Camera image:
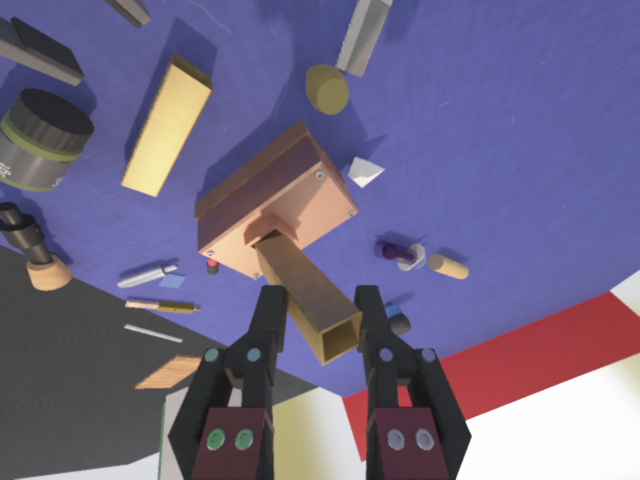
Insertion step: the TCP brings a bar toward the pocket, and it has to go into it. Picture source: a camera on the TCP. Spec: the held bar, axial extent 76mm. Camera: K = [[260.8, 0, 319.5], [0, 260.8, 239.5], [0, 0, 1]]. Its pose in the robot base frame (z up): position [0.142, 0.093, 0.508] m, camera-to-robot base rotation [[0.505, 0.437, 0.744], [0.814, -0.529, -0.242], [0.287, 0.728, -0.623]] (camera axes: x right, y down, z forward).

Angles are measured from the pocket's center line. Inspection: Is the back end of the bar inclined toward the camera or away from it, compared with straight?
The back end is inclined 19° toward the camera.
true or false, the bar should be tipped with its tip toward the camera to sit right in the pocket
true
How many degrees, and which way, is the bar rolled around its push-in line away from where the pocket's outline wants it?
36° clockwise.
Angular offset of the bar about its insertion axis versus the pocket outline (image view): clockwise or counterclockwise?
clockwise
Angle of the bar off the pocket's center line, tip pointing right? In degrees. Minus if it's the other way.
-14
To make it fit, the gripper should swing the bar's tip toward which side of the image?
Right
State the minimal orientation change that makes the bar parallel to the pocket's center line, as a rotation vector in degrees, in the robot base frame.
[22, 8, 0]
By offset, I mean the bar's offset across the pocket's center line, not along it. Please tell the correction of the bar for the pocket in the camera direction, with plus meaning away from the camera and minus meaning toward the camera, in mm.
+2 mm
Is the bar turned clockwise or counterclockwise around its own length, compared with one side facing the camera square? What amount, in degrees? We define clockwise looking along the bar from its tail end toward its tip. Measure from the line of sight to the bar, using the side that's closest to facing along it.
Clockwise, 23°
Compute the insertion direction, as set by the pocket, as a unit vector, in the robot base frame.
[0.00, 0.00, -1.00]
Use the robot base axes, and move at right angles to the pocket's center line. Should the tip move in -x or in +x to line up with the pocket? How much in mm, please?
+x, 2 mm
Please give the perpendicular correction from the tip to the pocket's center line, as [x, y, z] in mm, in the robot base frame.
[2.0, 0.1, 0.0]
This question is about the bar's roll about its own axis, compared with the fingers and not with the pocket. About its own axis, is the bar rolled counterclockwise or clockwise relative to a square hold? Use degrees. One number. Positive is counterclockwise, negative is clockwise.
5
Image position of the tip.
(273, 252)
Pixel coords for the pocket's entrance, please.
(273, 244)
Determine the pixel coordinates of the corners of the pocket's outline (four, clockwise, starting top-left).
(249, 246), (275, 228), (295, 243), (271, 259)
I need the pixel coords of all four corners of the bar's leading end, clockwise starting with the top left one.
(254, 243), (285, 233), (289, 260), (260, 270)
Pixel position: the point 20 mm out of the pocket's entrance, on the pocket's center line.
(279, 269)
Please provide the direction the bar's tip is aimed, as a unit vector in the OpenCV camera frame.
[-0.49, -0.41, 0.77]
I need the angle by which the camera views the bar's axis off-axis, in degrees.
35°
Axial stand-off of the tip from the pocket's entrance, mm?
8 mm
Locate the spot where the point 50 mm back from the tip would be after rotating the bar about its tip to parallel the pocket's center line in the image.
(290, 328)
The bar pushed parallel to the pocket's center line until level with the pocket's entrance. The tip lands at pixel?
(271, 243)
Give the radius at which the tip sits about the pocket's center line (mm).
2 mm
